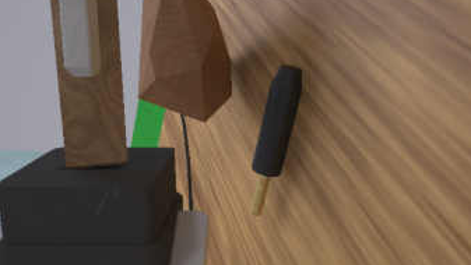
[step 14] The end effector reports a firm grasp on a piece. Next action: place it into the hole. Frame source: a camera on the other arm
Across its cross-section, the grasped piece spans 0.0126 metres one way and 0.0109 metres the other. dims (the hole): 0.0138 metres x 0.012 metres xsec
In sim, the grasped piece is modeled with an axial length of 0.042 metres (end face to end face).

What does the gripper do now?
Turn the piece 21 degrees clockwise, as seen from its back end. Then push it straight in.
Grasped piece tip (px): (96, 163)
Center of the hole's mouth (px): (96, 164)
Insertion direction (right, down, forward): [0.01, 0.97, 0.25]
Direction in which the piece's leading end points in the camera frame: [0.01, 0.97, 0.24]
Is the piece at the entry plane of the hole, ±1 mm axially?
Yes
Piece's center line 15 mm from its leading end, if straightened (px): (90, 94)
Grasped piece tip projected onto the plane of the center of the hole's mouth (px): (96, 164)
